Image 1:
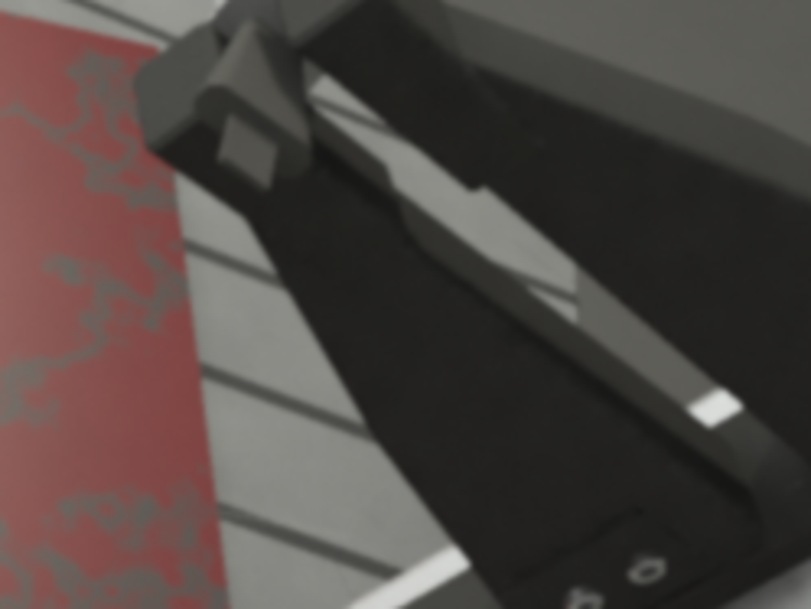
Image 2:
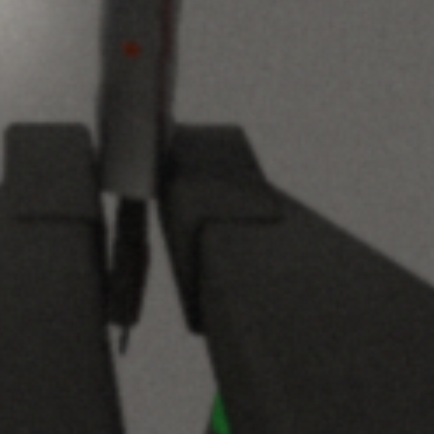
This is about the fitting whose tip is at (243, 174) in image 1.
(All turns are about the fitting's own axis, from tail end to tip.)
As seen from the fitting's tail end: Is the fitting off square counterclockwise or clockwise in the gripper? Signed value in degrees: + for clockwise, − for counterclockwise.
13

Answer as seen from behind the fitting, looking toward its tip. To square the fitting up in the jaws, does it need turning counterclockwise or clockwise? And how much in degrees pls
13° counterclockwise

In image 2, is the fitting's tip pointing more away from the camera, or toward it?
away
